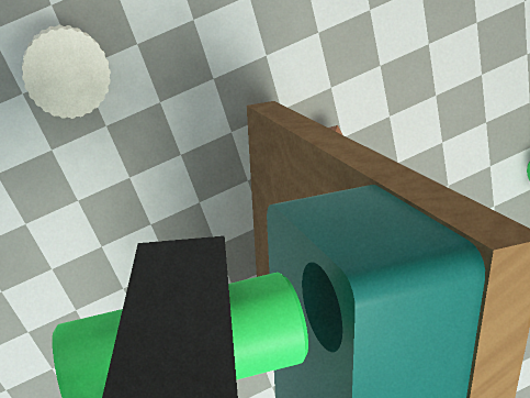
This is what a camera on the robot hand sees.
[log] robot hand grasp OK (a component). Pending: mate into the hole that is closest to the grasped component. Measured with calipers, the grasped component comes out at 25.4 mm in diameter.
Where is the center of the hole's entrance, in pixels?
[320, 306]

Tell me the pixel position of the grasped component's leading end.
[292, 316]

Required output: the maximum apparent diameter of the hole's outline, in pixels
93

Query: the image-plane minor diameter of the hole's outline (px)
34

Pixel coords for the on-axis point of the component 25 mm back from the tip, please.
[204, 338]

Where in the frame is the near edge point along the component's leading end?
[303, 313]

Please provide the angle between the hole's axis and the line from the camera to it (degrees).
69

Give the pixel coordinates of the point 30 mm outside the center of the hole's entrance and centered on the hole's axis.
[218, 331]

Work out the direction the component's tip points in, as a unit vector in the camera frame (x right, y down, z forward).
[0.97, -0.22, 0.11]

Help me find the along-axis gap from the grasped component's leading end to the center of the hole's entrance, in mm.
9

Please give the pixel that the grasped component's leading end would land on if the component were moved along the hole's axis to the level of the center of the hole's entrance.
[322, 309]

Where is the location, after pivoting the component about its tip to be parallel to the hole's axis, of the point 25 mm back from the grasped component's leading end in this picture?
[205, 336]

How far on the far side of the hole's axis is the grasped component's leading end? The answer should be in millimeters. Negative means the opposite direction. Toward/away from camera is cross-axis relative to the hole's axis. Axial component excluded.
-1

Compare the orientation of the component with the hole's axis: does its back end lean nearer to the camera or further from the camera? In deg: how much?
4° further

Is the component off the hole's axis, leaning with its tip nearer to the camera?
Yes

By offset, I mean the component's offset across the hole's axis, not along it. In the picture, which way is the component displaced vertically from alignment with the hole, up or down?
Down

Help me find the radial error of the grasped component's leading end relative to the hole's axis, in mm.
1
